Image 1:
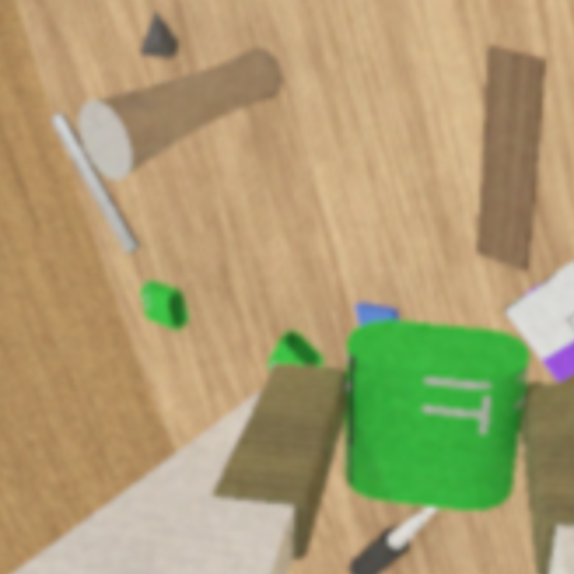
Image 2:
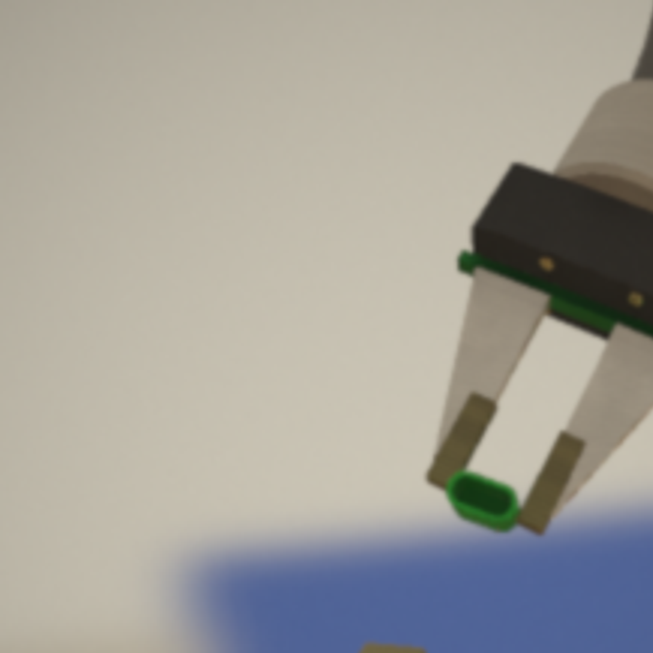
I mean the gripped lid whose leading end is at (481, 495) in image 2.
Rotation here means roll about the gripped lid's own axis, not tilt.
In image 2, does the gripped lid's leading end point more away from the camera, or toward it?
toward

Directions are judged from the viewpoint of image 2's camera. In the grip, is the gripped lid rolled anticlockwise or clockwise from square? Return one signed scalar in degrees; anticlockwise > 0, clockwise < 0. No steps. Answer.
4

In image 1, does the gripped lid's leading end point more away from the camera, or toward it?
away
